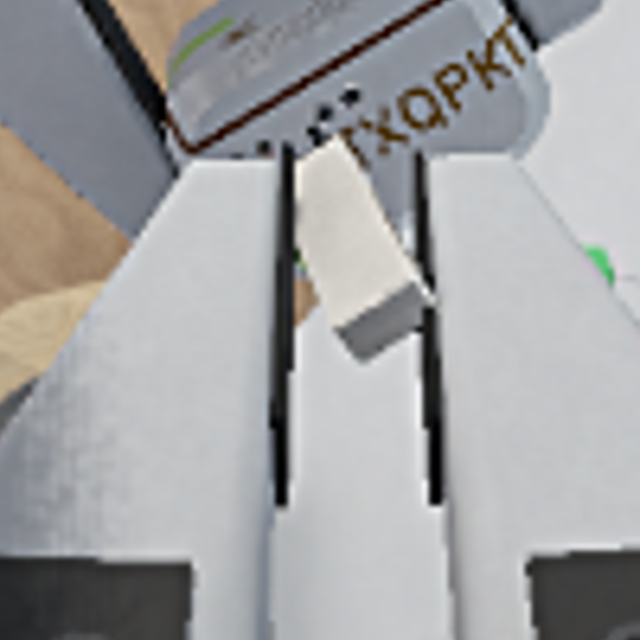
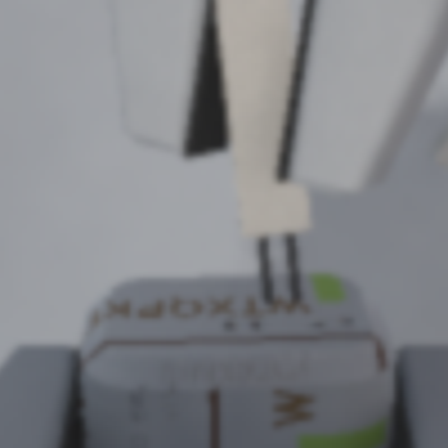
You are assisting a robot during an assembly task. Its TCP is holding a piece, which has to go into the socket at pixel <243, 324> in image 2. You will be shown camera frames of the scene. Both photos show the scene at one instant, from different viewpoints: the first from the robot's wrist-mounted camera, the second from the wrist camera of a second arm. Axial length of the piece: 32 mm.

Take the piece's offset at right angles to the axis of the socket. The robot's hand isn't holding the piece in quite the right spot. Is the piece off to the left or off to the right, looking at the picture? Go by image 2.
It's off to the right.
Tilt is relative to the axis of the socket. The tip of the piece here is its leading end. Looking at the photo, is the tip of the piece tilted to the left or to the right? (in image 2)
To the right.
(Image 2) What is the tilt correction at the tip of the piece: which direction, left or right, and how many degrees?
Left, 6°
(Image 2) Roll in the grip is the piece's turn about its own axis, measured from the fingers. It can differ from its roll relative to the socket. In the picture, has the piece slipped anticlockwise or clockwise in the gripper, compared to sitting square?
anticlockwise
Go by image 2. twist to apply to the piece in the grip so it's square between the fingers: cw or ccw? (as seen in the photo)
cw
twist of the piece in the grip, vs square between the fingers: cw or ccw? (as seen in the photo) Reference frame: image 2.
ccw
